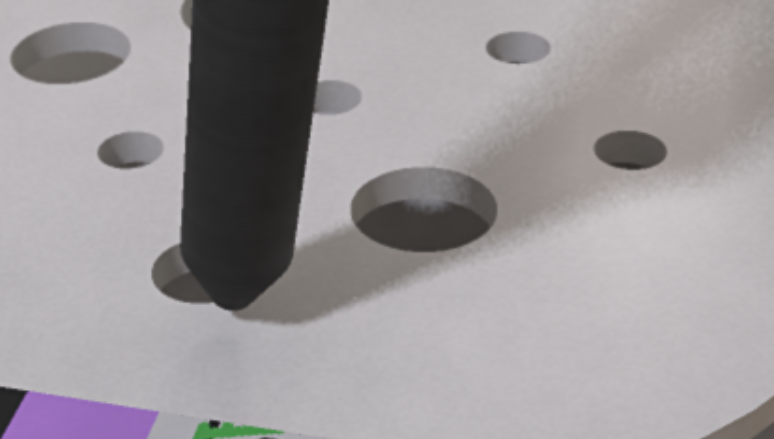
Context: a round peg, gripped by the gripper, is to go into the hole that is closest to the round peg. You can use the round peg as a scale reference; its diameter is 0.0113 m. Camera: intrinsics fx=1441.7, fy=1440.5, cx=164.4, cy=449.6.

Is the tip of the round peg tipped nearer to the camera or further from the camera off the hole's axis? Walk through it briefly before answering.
Tip at [232, 294]
30 mm back along its center line: [254, 59]
If it were straight, that would be at [214, 30]
The difference has a component of 26.8 px nearer to the camera
At about 5.73 px/mm, that's 26.8 / 5.73 = 4.7 mm
Its upper end leans asin(4.7 / 30) = 9° that way, so its tip points further from the camera
=> further
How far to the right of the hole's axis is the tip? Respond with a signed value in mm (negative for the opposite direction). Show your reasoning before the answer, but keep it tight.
Tip at [232, 294], hole at [204, 269]
Gap along the axis ≈ 2.9 mm
Pushed straight in, it lands at [233, 316]
Its miss has a component of 25.6 px to the right
Scale that way ≈ 9.36 px/mm
Offset = 25.6 / 9.36 = 2.7 mm
=> +2.7
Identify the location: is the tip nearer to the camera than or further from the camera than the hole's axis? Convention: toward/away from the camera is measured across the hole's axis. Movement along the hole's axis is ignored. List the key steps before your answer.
Tip at [232, 294], hole at [204, 269]
Gap along the axis ≈ 2.9 mm
Pushed straight in, it lands at [233, 316]
Its miss has a component of 48.8 px nearer to the camera
Scale that way ≈ 5.84 px/mm
Offset = 48.8 / 5.84 = 8.4 mm
=> nearer
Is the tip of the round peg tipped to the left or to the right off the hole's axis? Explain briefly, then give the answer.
Tip at [232, 294]
30 mm back along its center line: [254, 59]
If it were straight, that would be at [214, 30]
The difference has a component of 37.6 px to the right
At about 11.41 px/mm, that's 37.6 / 11.41 = 3.3 mm
Its upper end leans asin(3.3 / 30) = 6° that way, so its tip points to the left
=> left
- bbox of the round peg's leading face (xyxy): [210, 279, 253, 310]
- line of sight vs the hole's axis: 53°
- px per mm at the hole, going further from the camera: 5.6
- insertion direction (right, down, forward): [0.09, 0.71, 0.70]
